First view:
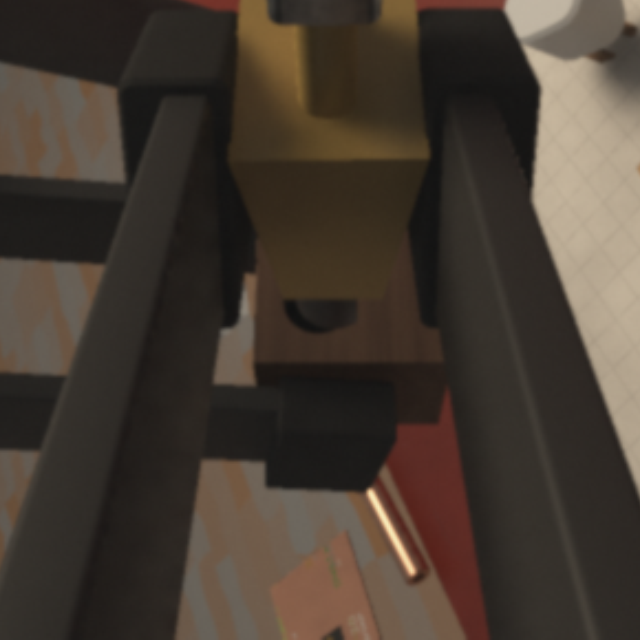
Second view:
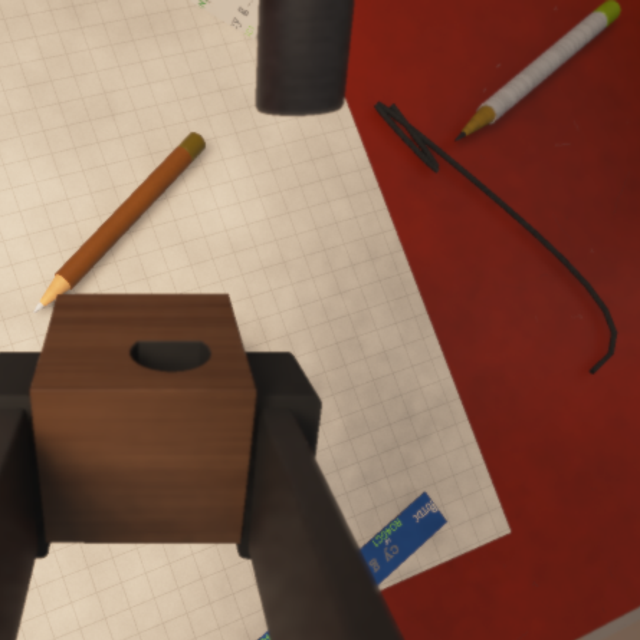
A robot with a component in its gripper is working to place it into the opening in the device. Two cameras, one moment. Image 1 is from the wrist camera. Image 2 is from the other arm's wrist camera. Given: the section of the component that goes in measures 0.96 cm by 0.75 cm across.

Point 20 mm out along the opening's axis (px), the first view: (316, 235)
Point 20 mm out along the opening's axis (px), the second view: (173, 198)
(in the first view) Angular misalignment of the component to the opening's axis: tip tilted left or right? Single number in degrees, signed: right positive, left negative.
+1
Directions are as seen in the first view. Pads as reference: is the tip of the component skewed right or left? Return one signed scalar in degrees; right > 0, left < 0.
+1
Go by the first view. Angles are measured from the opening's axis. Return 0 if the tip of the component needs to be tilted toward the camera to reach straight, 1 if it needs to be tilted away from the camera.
1
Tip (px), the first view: (334, 295)
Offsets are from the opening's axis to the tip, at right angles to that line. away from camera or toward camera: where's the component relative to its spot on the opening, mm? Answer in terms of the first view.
toward camera, 13.7 mm
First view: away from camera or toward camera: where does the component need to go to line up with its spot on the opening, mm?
away from camera, 13.7 mm
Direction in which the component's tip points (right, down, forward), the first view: [0.04, 0.67, 0.74]
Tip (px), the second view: (298, 108)
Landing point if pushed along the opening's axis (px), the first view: (334, 387)
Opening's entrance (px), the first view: (318, 301)
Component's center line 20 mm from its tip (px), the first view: (331, 200)
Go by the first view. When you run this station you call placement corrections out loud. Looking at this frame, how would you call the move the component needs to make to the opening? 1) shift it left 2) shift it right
1
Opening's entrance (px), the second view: (170, 352)
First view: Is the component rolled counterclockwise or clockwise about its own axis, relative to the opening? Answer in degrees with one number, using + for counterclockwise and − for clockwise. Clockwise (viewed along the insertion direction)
0
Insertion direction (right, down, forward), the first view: [0.02, 0.63, 0.77]
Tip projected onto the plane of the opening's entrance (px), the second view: (271, 343)
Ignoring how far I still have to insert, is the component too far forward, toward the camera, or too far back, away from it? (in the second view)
It's too far back.
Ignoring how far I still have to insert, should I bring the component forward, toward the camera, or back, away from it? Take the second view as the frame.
I should bring it forward.
